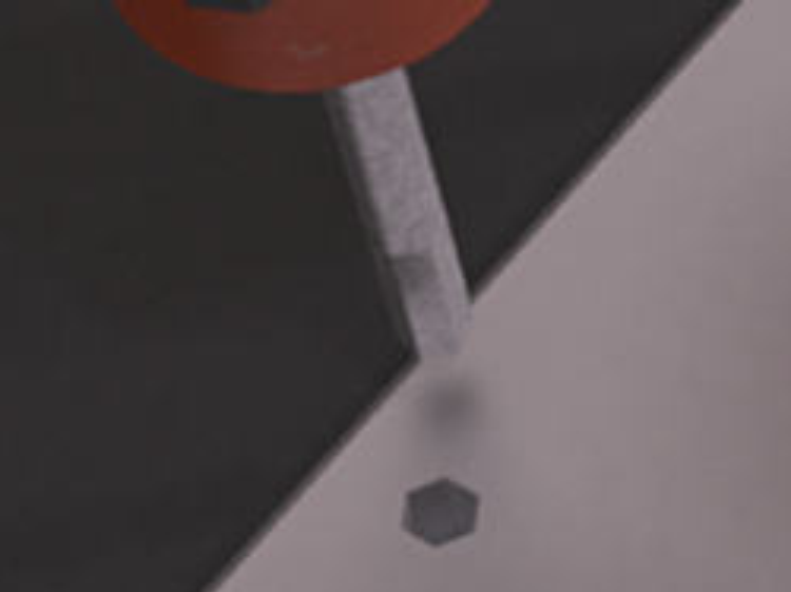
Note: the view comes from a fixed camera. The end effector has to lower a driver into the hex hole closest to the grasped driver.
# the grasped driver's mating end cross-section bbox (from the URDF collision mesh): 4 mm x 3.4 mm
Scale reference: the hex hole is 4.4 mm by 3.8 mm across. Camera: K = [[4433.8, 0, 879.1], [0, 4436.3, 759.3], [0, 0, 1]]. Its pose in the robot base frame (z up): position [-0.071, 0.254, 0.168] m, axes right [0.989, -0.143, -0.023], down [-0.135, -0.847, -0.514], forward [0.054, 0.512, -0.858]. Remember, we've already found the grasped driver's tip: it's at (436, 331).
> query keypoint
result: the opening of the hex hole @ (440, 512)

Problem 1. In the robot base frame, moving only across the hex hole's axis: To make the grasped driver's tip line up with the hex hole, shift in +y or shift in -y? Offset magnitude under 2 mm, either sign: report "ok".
-y

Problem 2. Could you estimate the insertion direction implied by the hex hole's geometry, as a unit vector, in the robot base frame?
[0.00, 0.00, -1.00]

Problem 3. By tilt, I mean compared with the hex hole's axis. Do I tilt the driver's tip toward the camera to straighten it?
Yes.

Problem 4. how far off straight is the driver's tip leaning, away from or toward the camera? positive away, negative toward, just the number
+3.5°

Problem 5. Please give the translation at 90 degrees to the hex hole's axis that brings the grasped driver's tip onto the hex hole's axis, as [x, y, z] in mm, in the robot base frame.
[-1.0, -9.1, 0.0]

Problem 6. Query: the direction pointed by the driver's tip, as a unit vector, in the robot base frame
[0.06, 0.06, -1.00]

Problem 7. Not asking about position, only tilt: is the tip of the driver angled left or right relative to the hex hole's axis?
Right

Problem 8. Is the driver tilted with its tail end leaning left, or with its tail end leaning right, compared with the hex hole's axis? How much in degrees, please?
3.4° left

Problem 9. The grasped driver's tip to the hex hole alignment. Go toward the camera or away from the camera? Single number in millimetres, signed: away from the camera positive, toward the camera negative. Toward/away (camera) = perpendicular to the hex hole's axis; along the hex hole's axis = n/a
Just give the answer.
-9.0

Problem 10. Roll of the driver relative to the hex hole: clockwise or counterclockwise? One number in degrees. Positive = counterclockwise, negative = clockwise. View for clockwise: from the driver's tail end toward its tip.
-14.1

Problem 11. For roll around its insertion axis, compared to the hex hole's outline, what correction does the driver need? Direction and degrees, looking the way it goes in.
Counterclockwise 14.1°

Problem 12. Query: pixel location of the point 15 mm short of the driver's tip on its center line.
(387, 162)

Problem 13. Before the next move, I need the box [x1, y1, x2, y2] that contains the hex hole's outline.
[401, 478, 479, 546]

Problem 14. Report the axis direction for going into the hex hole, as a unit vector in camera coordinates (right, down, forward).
[0.02, 0.51, 0.86]

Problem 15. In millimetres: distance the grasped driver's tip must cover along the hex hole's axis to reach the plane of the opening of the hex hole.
2.9 mm

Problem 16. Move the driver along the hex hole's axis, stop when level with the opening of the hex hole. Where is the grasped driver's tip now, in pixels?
(443, 365)

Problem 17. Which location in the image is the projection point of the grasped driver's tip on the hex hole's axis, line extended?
(434, 479)
